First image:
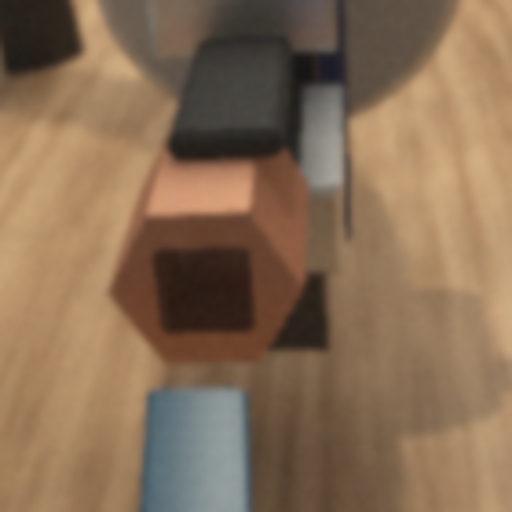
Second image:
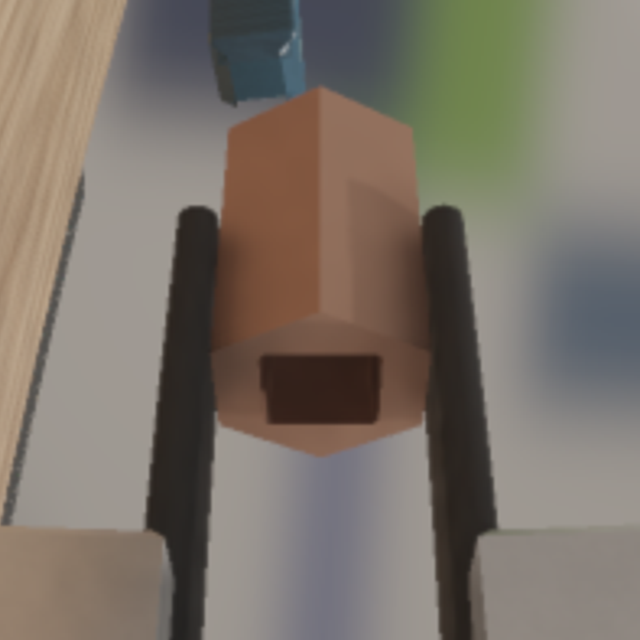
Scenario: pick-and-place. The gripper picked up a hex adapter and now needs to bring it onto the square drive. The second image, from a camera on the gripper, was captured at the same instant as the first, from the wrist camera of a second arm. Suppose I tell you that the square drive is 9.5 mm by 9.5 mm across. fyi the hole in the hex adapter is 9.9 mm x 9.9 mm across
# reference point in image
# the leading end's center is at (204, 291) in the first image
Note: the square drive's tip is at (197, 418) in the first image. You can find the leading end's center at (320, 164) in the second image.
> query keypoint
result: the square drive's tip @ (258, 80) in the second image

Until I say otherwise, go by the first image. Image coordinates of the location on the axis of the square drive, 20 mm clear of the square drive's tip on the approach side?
(198, 307)
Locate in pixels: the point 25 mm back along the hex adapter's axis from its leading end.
(222, 192)
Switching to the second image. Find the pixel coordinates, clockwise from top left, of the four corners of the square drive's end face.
(216, 57), (290, 48), (298, 101), (228, 109)
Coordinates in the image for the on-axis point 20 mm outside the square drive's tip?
(263, 223)
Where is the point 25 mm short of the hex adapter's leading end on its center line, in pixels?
(320, 368)
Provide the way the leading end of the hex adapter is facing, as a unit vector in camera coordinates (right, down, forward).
[-0.01, -0.71, 0.70]
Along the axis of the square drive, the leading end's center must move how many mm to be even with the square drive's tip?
13.8 mm
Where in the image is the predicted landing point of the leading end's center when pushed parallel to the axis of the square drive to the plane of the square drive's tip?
(312, 69)
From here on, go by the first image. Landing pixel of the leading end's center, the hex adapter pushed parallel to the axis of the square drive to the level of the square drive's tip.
(203, 367)
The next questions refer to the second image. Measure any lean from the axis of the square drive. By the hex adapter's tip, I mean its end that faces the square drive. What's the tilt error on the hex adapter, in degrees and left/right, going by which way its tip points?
3° right
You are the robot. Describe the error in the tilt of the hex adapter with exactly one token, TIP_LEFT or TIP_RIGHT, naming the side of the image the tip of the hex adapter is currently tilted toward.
TIP_RIGHT
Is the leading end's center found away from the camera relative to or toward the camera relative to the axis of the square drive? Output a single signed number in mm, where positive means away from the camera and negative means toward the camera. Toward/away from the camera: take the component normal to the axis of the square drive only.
-1.0
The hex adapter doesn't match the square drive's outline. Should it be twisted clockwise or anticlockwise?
anticlockwise
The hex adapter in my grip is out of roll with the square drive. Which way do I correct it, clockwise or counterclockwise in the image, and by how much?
Counterclockwise, by 6°.
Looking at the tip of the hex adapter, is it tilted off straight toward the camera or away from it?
Away
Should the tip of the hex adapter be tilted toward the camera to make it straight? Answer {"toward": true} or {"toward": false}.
{"toward": true}
